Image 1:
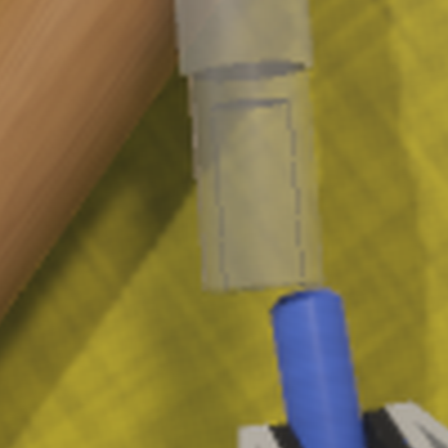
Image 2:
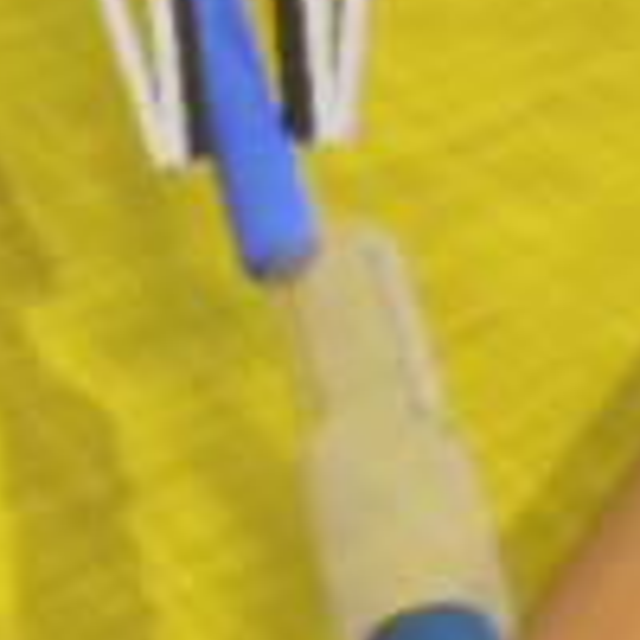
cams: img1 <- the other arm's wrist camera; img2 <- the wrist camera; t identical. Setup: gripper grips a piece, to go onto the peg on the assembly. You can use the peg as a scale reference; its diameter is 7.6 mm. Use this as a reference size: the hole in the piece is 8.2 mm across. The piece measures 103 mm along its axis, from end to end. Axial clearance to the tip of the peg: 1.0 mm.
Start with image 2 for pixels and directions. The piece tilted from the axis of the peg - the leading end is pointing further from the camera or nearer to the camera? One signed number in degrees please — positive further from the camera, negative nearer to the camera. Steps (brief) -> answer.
Leading end at (331, 268)
30 mm back along its center line: (395, 515)
If it were straight, that would be at (415, 543)
The difference has a component of 28.8 px nearer to the camera
At about 6.71 px/mm, that's 28.8 / 6.71 = 4.3 mm
Its back end leans asin(4.3 / 30) = 8° that way, so its leading end points further from the camera
Final answer: 8
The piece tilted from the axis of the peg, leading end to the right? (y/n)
yes
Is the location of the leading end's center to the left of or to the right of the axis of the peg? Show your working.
Leading end at (331, 268), peg at (283, 266)
Gap along the axis ≈ 1.0 mm
Pushed straight on, it lands at (328, 260)
Its miss has a component of 44.7 px to the right
Scale that way ≈ 11.25 px/mm
Offset = 44.7 / 11.25 = 4.0 mm
Final answer: right
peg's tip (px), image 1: (304, 293)
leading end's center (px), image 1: (263, 289)
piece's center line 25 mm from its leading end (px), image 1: (246, 49)
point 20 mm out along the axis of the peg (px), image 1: (272, 108)
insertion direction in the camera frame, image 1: [0.11, 0.94, -0.33]
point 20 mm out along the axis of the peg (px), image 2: (336, 444)
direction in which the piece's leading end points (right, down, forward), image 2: [-0.04, -0.67, 0.74]
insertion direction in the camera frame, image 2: [-0.12, -0.75, 0.65]
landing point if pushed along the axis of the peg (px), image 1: (265, 299)
